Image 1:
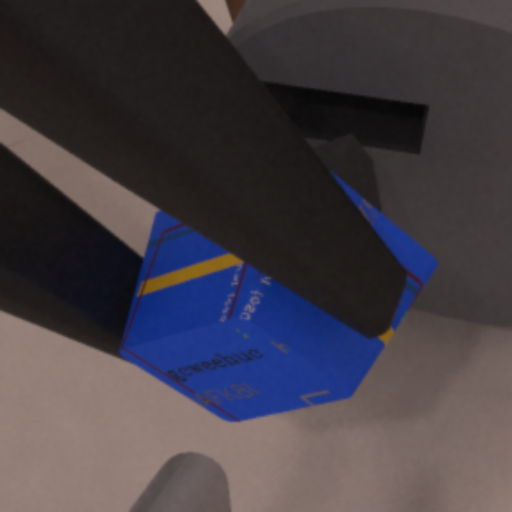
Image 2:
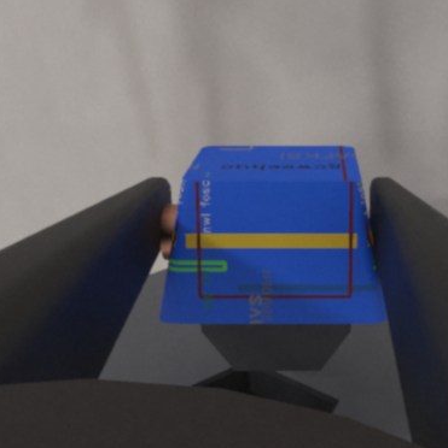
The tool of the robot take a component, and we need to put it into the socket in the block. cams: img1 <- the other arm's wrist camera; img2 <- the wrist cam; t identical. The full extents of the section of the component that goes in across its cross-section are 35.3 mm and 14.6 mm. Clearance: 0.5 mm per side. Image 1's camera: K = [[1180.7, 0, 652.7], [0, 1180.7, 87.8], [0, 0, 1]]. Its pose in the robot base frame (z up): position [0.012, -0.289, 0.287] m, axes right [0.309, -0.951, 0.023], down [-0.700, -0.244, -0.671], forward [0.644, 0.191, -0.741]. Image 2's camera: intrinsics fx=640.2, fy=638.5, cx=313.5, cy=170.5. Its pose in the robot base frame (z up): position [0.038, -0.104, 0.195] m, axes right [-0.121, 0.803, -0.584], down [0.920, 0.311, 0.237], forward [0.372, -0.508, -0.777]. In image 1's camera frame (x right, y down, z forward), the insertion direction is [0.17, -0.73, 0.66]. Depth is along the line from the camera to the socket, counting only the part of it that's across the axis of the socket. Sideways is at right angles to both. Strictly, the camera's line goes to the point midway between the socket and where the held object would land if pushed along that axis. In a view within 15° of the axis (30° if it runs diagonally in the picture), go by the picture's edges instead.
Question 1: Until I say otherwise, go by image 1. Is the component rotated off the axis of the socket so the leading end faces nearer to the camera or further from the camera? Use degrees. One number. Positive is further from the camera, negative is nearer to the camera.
0

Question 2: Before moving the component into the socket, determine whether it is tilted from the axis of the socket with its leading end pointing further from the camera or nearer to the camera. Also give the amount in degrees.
0°

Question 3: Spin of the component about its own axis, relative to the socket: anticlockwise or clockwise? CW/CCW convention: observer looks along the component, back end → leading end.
Anticlockwise

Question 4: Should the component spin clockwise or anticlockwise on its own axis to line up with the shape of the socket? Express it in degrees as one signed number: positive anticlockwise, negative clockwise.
-36

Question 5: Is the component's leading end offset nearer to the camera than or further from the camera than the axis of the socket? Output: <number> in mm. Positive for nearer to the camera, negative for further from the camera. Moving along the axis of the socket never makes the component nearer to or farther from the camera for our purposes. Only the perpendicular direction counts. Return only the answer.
-2

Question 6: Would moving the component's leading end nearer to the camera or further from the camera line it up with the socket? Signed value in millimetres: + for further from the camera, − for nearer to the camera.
-2

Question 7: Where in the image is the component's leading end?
[332, 157]

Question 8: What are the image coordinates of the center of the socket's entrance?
[347, 119]

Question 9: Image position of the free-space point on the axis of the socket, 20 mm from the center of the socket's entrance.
[315, 190]

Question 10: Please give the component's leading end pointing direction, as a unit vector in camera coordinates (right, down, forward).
[0.17, -0.73, 0.66]

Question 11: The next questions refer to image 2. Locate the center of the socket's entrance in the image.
[271, 395]

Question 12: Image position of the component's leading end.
[278, 360]

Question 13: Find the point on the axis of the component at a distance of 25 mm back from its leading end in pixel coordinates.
[276, 270]

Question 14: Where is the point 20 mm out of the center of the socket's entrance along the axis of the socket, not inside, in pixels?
[269, 326]

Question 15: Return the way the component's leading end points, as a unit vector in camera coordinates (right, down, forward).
[0.00, 0.96, 0.29]

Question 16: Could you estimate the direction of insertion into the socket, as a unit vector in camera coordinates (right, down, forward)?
[0.00, 0.96, 0.29]

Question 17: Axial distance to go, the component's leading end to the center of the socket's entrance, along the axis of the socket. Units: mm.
9 mm

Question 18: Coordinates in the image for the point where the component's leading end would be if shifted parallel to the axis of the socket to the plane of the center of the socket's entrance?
[279, 391]

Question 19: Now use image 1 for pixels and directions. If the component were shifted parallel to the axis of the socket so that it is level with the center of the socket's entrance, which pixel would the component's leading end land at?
[346, 126]
